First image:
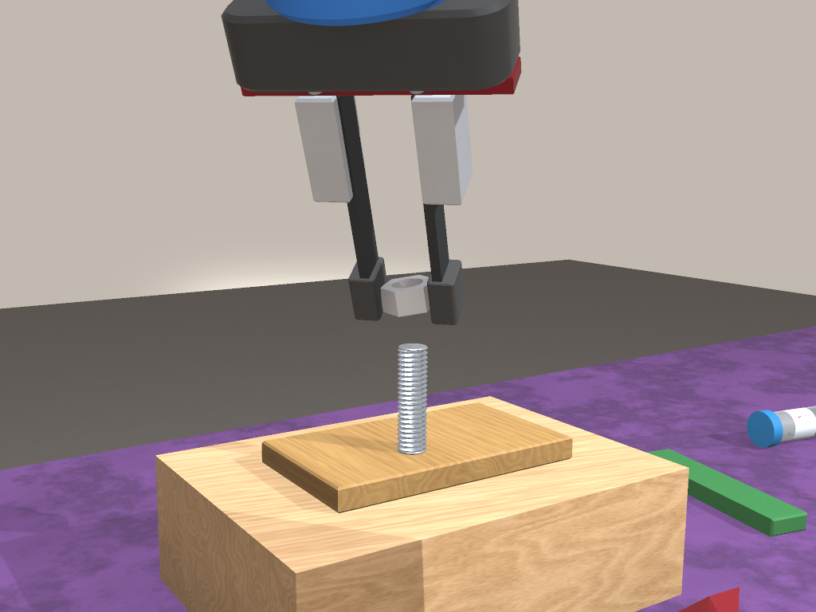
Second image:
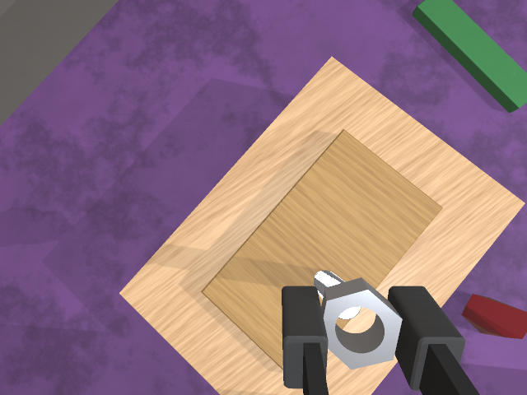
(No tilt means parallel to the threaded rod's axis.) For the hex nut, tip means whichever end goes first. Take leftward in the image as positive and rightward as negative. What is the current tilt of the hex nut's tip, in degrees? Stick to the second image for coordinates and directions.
-7°
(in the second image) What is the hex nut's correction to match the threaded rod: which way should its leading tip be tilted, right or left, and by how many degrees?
Left, 7 degrees
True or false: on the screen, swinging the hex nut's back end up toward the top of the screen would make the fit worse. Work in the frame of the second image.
False
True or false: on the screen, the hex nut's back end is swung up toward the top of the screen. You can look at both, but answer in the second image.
False
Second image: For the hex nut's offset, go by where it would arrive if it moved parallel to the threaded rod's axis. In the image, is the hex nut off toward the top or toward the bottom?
Top
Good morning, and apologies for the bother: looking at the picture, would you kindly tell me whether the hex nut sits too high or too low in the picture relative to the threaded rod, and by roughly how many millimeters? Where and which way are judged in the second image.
Too high, by 1 mm
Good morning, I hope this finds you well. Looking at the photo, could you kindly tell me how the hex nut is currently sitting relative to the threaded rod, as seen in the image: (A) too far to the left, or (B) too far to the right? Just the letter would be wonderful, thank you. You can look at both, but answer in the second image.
A
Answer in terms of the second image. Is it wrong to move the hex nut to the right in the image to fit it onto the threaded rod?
No
